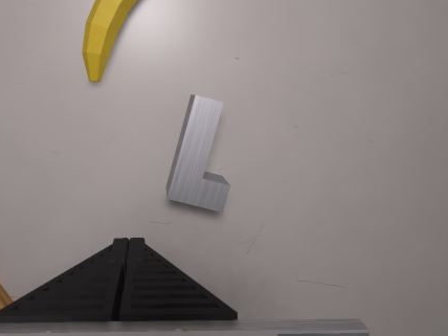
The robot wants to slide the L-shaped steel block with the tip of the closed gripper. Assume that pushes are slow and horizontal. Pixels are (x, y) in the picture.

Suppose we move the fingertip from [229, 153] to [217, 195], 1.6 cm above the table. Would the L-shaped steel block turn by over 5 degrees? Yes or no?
Yes
